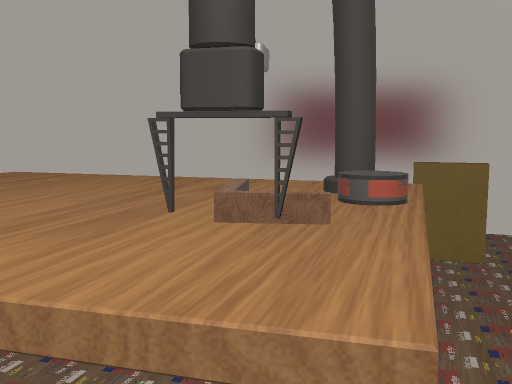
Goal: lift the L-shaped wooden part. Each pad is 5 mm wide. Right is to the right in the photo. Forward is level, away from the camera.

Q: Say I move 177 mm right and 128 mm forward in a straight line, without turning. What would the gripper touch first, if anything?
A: The L-shaped wooden part
